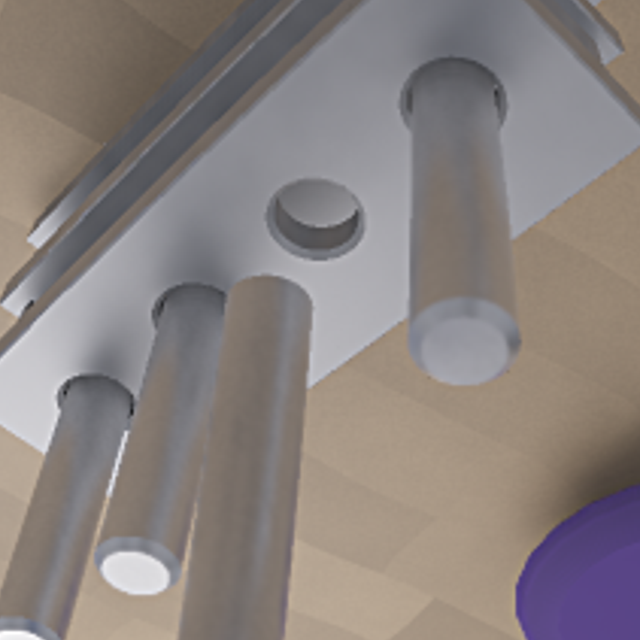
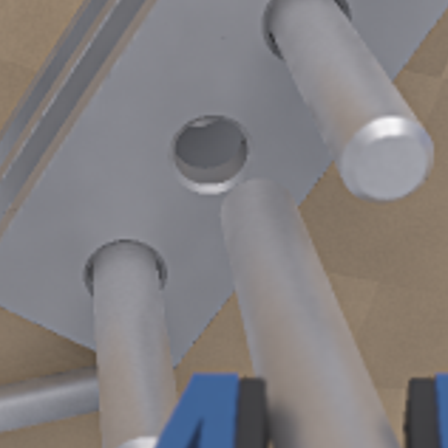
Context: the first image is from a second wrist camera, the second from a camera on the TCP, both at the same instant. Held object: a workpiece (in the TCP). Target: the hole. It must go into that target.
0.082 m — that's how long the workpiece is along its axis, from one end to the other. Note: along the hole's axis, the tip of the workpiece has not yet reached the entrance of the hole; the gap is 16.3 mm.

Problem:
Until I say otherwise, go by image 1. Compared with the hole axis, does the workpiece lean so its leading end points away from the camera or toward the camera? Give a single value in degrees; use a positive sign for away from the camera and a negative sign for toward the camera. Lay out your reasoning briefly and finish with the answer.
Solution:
Leading end at (270, 297)
30 mm back along its center line: (243, 537)
If it were straight, that would be at (233, 504)
The difference has a component of 34.9 px away from the camera
At about 7.13 px/mm, that's 34.9 / 7.13 = 4.9 mm
Its tail end leans asin(4.9 / 30) = 9° that way, so its leading end points toward the camera
So: -9

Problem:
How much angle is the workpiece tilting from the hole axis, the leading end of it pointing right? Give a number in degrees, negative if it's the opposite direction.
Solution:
-3

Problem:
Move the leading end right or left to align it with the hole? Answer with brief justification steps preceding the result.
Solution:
Leading end at (270, 297), hole at (315, 220)
Gap along the axis ≈ 16.3 mm
Pushed straight in, it lands at (284, 214)
Its miss has a component of 32.2 px left
Scale that way ≈ 8.46 px/mm
Offset = 32.2 / 8.46 = 3.8 mm
So: Right
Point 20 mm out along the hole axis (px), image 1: (301, 325)
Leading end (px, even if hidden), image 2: (257, 211)
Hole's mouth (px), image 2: (211, 155)
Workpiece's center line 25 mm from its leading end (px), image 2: (284, 295)
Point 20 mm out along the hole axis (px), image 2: (231, 228)
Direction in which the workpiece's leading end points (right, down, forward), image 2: [-0.17, -0.20, 0.97]
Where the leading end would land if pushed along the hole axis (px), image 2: (239, 153)
